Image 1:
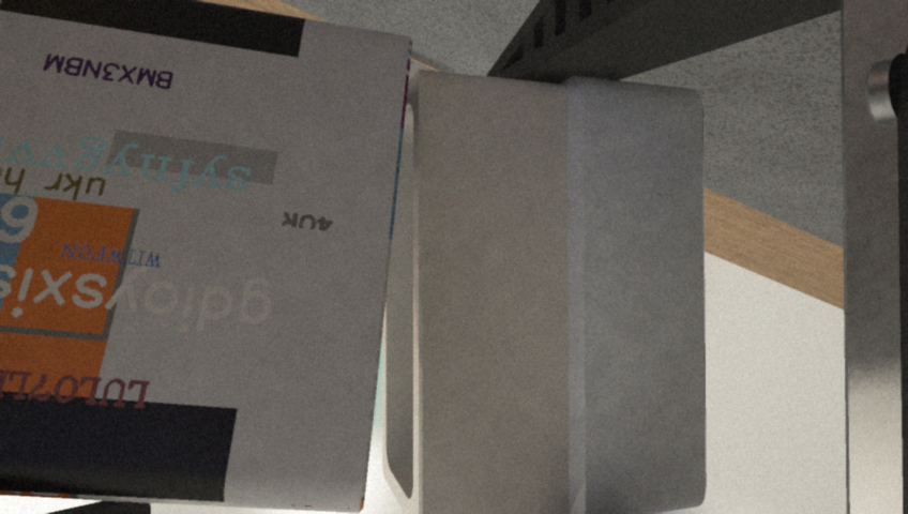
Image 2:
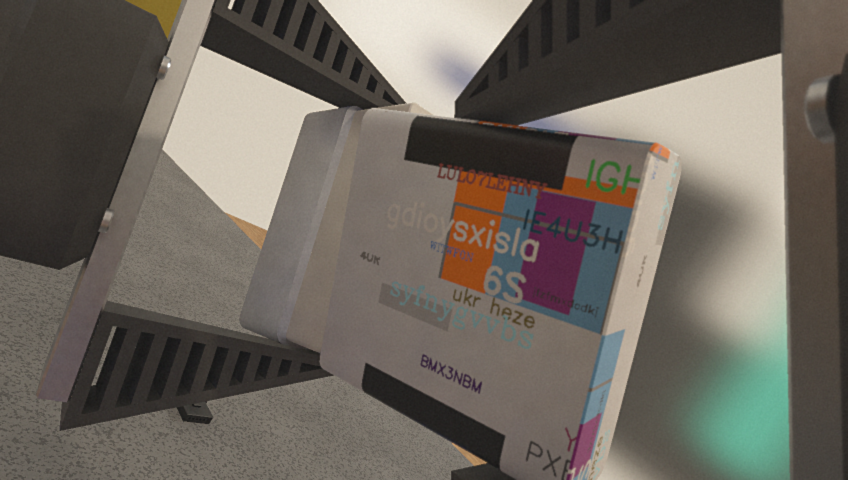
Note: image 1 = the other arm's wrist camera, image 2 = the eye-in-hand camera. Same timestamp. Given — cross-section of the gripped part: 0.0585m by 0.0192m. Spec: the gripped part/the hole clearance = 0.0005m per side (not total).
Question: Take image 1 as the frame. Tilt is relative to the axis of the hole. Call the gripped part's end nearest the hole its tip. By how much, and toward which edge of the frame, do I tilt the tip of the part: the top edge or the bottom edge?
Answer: 7° toward the top edge
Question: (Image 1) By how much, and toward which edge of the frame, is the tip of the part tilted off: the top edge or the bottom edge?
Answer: 7° toward the bottom edge
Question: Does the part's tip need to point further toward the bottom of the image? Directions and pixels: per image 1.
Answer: No
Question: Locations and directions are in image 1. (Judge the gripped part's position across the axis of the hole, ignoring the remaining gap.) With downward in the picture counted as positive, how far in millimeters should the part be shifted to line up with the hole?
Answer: +5 mm
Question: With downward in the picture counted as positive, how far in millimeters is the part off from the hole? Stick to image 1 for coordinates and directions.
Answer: -5 mm
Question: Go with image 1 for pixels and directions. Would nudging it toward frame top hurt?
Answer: Yes
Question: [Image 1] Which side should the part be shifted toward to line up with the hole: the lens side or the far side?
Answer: the far side
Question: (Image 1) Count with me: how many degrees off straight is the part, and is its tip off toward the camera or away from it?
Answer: 9 degrees, toward the camera.
